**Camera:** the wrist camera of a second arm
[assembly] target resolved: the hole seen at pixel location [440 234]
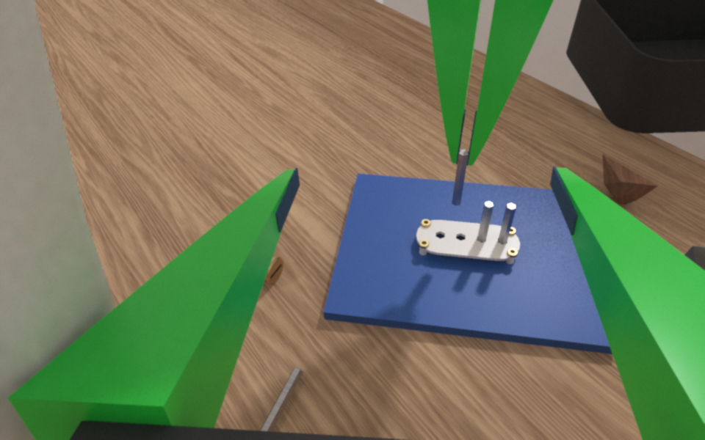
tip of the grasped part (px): [456, 203]
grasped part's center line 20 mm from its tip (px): [460, 178]
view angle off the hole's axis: 44 deg
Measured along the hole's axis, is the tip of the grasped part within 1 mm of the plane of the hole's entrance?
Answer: no
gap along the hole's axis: 27.4 mm
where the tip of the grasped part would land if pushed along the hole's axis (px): [451, 232]
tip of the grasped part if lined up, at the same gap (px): [444, 205]
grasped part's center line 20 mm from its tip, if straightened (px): [459, 179]
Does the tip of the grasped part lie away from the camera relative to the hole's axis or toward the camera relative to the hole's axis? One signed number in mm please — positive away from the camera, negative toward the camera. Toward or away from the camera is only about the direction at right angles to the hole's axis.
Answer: 3.3
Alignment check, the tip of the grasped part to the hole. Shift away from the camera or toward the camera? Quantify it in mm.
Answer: 3.3 mm toward
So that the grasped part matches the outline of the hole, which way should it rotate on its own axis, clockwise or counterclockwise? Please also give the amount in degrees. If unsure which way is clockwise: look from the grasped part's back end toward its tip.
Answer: Hard to tell from this view: somewhere between 1 deg clockwise and 34 deg counterclockwise. I'd look again from closer, or from another side.
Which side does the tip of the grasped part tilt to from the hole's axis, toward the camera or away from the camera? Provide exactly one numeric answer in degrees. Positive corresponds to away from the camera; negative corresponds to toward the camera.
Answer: -3
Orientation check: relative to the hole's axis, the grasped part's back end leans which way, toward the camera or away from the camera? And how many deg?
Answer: 3 deg away
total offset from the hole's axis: 8.0 mm
